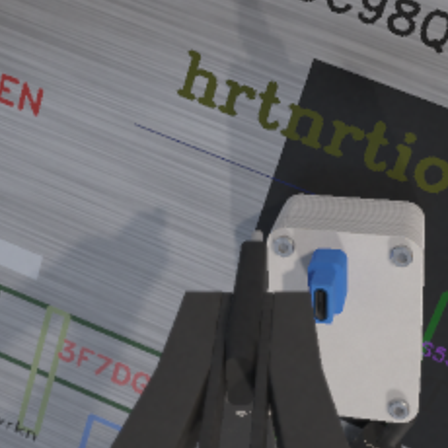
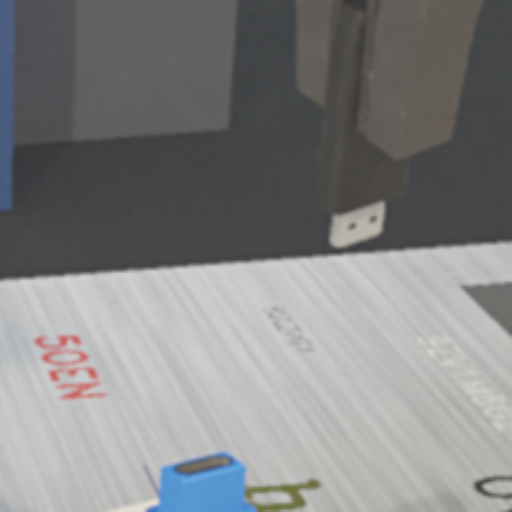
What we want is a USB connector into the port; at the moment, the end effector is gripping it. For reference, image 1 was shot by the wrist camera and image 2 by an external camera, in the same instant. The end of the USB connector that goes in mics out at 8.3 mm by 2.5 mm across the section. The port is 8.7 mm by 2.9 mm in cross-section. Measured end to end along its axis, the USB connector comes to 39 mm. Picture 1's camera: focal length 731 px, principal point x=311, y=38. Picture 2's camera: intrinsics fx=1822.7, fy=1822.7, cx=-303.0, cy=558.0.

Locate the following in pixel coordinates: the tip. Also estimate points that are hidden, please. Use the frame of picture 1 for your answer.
x=257, y=245
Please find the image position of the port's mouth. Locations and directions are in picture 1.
x=320, y=304
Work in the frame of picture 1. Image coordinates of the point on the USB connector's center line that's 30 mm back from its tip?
x=244, y=343
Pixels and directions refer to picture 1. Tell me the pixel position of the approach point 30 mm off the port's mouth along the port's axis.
x=298, y=379
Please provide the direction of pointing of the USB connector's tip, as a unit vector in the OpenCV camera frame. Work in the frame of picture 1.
[0.01, -0.34, 0.94]
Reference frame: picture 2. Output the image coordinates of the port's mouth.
x=203, y=465
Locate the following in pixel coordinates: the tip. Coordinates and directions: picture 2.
x=355, y=237
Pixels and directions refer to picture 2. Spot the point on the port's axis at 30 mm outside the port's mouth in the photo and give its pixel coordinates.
x=216, y=279
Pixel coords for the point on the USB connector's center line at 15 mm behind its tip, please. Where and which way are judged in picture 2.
x=365, y=150
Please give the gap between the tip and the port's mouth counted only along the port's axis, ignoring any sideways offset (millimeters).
27.3 mm
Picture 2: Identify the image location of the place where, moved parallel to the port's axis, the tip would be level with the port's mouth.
x=337, y=400
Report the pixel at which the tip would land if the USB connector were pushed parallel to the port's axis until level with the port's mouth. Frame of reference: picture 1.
x=284, y=194
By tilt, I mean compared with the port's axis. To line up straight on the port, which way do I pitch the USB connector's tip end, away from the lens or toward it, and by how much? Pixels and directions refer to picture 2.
Toward the lens, 12°
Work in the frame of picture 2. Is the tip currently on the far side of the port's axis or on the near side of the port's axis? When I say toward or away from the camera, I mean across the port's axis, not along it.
far side
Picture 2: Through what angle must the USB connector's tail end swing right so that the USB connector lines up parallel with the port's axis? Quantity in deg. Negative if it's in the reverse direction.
0
